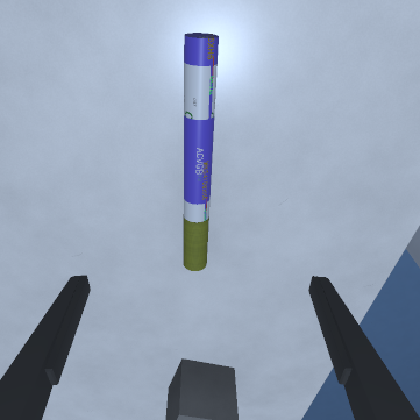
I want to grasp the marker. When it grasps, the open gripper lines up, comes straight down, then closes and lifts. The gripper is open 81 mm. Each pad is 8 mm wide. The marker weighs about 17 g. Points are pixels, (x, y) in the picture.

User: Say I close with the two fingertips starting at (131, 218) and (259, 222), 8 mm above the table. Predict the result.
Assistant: It's held firmly, and lifts cleanly.
